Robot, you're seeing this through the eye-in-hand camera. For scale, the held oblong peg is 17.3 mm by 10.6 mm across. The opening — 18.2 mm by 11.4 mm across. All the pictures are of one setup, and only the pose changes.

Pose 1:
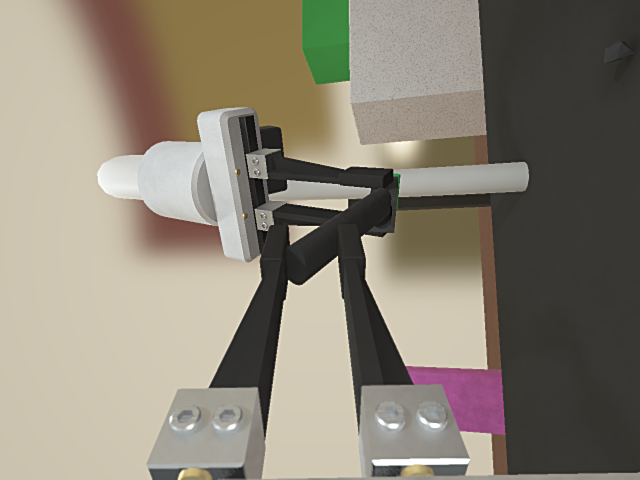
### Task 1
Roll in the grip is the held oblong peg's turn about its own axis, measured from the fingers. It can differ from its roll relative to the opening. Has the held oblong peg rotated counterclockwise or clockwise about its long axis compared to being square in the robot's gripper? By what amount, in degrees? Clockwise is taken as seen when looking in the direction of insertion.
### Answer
0.0 degrees
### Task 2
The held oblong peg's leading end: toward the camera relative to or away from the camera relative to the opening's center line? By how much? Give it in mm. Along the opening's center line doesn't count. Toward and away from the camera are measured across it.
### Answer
Toward, 10.6 mm
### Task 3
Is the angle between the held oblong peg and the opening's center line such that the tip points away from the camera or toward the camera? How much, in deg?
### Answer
Toward, 1.4 degrees
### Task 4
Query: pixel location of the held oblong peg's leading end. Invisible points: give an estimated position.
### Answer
(382, 202)

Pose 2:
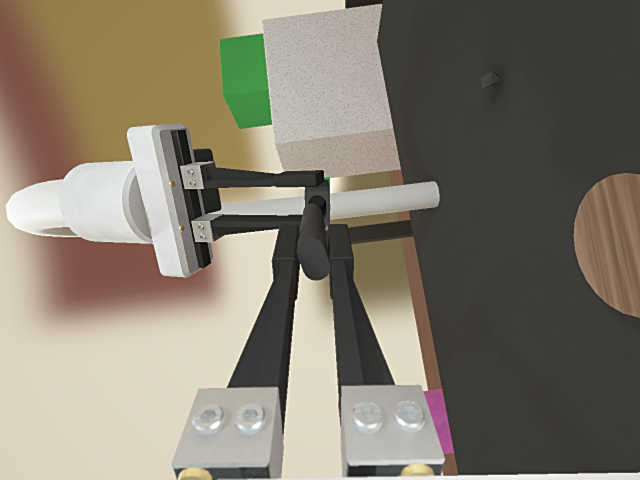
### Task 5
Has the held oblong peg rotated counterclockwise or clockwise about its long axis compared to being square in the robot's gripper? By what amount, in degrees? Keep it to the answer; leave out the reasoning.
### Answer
Counterclockwise, 17.6 degrees
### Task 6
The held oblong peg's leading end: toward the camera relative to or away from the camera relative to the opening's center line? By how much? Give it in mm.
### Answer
Away, 0.5 mm
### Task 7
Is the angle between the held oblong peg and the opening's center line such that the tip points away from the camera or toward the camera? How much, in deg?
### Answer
Away, 5.0 degrees
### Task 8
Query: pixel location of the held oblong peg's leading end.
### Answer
(313, 217)

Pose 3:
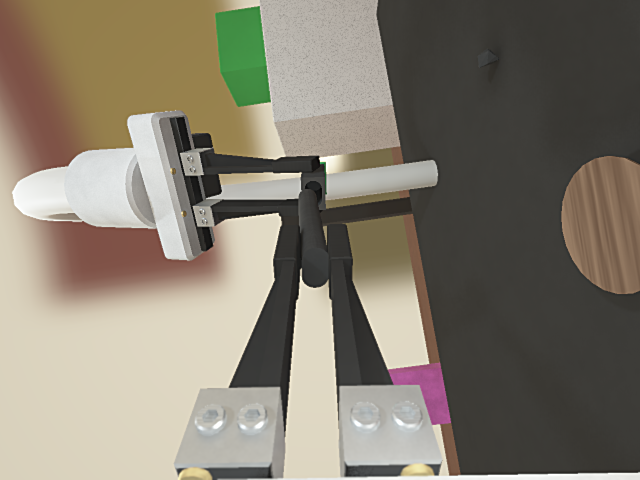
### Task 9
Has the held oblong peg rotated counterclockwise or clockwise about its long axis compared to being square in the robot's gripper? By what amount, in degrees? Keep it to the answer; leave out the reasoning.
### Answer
Clockwise, 2.4 degrees
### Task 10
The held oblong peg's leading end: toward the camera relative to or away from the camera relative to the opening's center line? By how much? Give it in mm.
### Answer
Toward, 2.9 mm
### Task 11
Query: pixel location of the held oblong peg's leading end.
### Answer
(307, 203)

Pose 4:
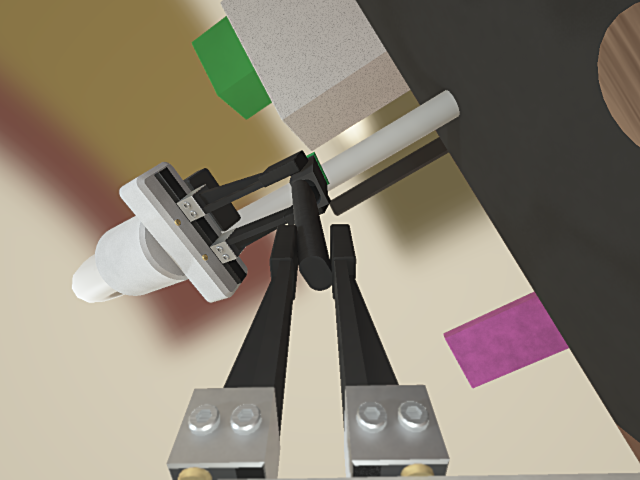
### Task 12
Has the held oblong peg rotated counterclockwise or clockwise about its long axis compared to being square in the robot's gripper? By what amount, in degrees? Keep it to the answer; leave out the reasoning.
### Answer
Counterclockwise, 26.4 degrees
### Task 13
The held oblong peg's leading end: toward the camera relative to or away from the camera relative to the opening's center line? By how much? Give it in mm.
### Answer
Toward, 3.9 mm
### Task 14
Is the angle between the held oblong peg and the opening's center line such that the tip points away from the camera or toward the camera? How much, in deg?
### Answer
Toward, 2.6 degrees
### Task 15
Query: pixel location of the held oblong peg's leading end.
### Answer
(303, 193)

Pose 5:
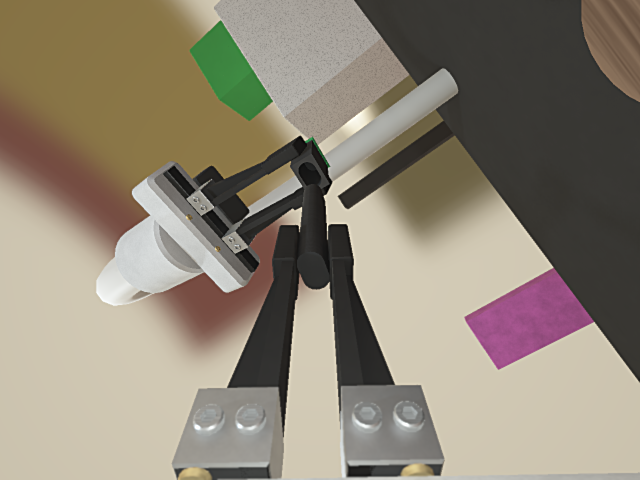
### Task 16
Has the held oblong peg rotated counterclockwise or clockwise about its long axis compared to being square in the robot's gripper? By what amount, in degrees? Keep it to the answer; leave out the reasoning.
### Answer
Counterclockwise, 17.6 degrees
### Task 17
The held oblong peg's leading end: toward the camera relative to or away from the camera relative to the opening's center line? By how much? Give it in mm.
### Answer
Away, 5.8 mm
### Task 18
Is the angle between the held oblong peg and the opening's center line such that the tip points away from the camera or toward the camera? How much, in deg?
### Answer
Away, 0.5 degrees
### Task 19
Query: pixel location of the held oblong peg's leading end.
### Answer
(314, 198)

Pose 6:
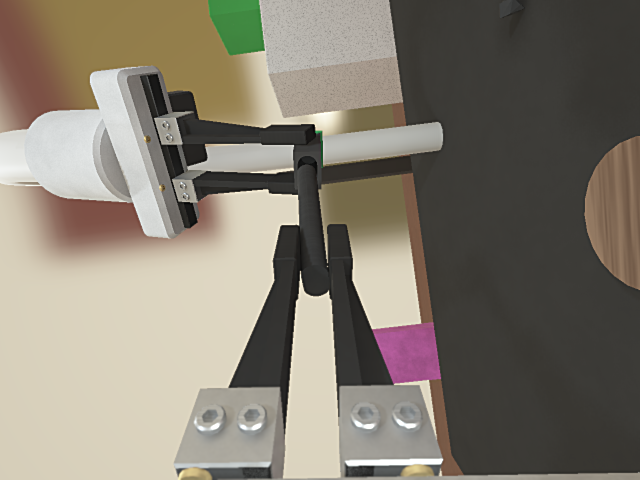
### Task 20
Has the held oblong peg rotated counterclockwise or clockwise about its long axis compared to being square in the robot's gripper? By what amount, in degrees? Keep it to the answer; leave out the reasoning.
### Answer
Counterclockwise, 5.9 degrees
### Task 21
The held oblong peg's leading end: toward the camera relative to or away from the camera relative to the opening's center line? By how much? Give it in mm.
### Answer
Away, 1.7 mm
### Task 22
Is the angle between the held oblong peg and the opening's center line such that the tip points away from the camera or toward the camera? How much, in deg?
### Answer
Toward, 8.1 degrees
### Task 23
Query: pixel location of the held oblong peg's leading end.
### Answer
(307, 178)

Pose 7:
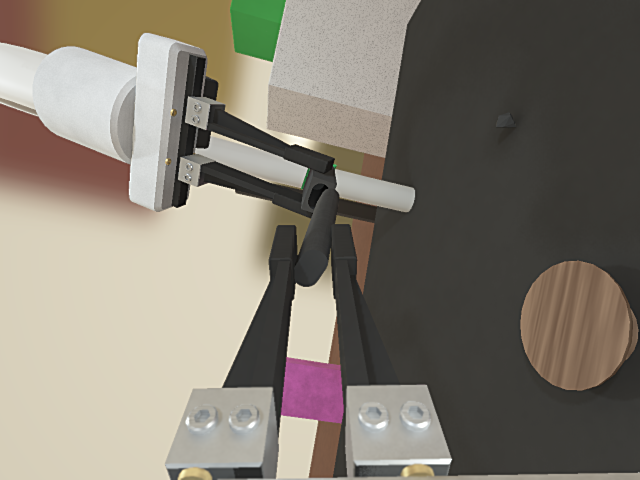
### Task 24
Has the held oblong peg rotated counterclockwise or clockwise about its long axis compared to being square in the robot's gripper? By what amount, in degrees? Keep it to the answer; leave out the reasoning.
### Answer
Clockwise, 30.9 degrees
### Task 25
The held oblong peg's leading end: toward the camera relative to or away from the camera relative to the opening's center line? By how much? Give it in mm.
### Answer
Toward, 2.5 mm
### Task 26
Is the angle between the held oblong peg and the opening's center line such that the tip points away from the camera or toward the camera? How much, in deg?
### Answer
Away, 2.5 degrees
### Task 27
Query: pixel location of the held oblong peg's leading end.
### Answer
(327, 201)

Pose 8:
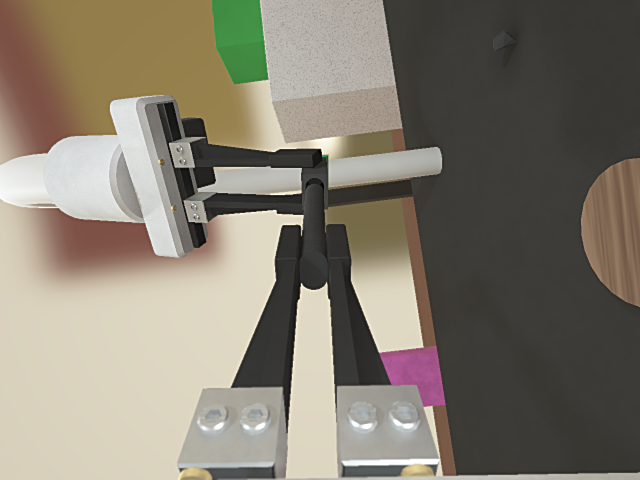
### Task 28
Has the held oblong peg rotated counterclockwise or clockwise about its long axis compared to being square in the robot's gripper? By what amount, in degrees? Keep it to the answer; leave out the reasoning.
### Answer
0.0 degrees
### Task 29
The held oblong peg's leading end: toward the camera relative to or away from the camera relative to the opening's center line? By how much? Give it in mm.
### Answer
0.0 mm
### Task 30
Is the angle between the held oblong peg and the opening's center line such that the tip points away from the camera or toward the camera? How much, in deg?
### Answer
0.0 degrees
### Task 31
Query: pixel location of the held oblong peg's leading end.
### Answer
(314, 198)
